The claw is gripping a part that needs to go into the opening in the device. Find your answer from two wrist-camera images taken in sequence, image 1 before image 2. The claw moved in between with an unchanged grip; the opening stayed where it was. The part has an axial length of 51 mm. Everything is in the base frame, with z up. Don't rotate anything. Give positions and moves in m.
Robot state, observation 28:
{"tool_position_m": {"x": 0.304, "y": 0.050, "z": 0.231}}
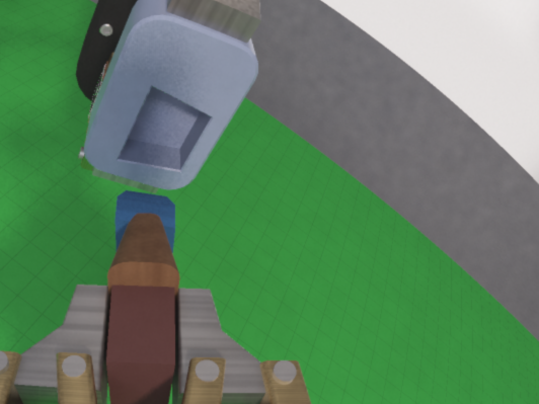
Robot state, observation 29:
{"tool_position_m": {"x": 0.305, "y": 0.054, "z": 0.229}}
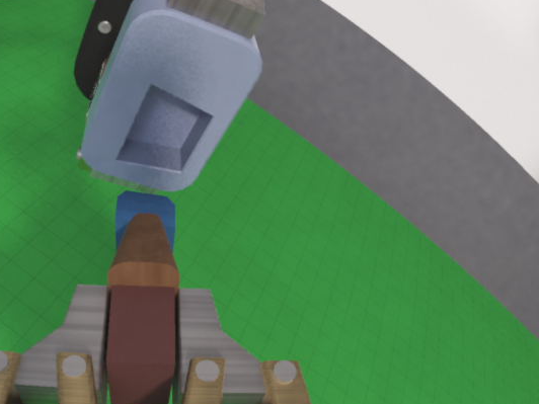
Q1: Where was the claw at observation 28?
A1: {"x": 0.304, "y": 0.050, "z": 0.231}
